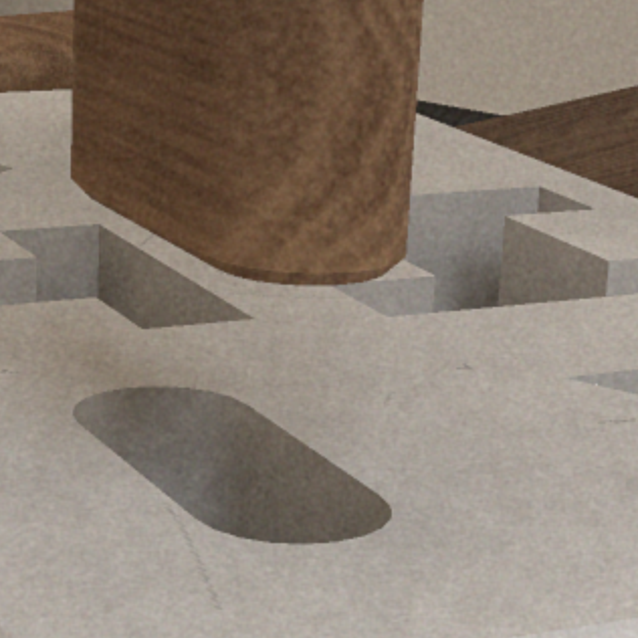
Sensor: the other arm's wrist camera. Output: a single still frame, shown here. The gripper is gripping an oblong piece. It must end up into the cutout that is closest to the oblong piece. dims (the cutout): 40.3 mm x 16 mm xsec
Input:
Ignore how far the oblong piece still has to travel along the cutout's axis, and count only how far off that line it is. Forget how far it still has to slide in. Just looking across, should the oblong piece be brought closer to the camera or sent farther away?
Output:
farther away
